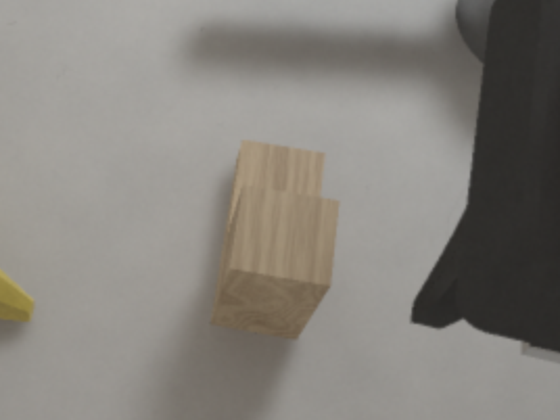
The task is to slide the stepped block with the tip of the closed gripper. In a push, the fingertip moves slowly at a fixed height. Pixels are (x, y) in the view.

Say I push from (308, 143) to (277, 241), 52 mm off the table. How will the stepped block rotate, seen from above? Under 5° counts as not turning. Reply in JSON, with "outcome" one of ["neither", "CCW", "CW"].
{"outcome": "neither"}
